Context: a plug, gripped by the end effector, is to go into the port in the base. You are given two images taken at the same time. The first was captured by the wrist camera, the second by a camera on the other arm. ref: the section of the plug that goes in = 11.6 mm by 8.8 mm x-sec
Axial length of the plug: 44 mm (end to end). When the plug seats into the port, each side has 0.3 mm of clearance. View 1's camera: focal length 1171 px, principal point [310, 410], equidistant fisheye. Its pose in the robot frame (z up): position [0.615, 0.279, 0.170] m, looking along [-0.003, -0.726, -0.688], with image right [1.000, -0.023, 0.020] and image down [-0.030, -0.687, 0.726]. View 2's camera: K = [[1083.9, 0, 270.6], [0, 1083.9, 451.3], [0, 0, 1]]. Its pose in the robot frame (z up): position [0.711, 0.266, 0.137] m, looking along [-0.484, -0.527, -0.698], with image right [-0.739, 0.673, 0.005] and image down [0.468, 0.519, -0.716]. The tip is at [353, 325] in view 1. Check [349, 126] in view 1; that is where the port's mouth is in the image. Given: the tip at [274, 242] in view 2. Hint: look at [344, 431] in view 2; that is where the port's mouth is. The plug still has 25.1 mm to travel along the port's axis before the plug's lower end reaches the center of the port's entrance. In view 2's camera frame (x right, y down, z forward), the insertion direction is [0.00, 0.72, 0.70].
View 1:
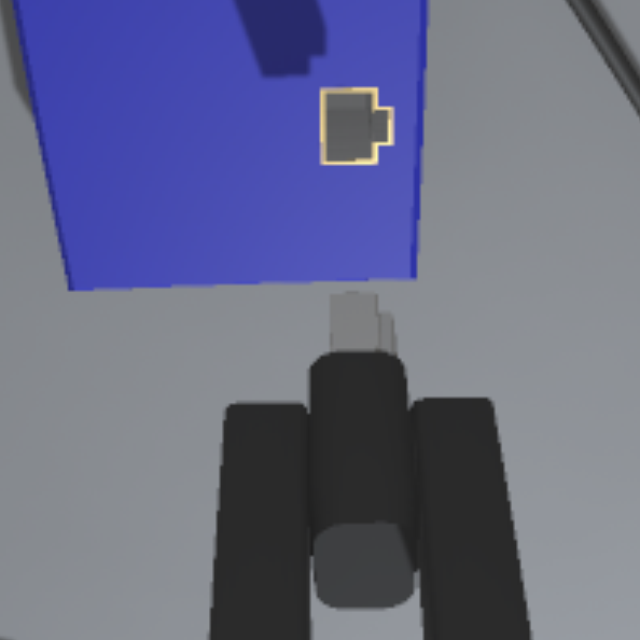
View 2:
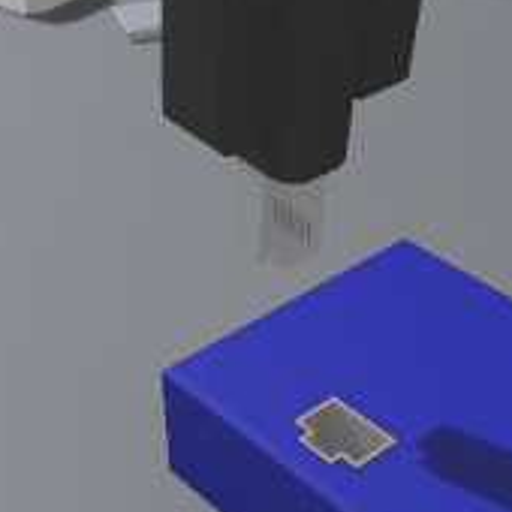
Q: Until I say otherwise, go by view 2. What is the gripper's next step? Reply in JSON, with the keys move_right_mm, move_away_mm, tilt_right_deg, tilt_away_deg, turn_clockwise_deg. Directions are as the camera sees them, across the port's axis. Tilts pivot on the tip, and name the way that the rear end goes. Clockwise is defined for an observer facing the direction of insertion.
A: {"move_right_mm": 11.5, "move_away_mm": -12.2, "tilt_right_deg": -3, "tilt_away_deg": 2, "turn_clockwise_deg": 0}
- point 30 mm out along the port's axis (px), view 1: [360, 253]
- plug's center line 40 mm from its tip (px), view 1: [364, 541]
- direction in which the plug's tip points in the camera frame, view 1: [0.00, -0.68, 0.74]
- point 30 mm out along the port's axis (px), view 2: [356, 265]
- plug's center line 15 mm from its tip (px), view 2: [281, 150]
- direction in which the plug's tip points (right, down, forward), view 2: [-0.06, 0.68, 0.73]
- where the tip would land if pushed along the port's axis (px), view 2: [273, 376]
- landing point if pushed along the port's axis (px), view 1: [345, 217]
